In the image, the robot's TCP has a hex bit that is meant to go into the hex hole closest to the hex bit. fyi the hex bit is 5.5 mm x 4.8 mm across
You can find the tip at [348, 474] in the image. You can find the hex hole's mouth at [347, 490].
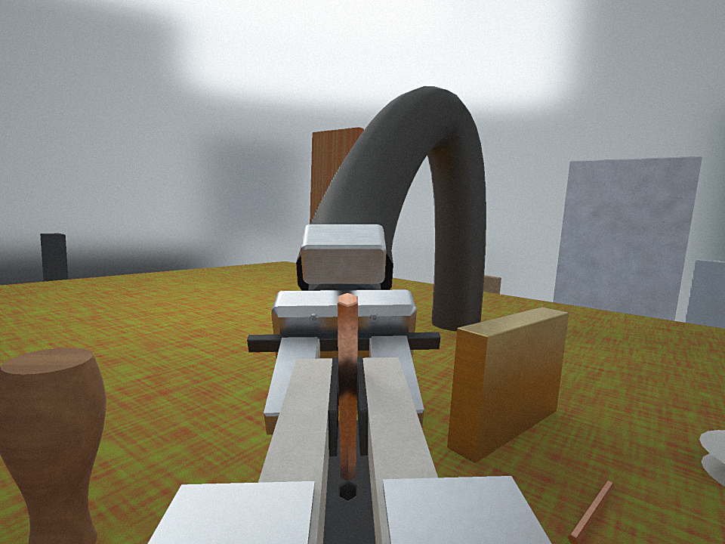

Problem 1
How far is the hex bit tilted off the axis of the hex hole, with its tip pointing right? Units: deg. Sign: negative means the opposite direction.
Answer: 0
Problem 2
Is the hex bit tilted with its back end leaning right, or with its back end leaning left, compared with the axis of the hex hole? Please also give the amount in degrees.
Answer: 0°
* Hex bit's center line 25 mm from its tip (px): [347, 422]
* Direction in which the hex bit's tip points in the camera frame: [-0.02, 0.85, 0.52]
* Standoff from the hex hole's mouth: 9.6 mm
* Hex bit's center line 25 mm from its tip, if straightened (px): [347, 421]
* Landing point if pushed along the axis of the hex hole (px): [348, 491]
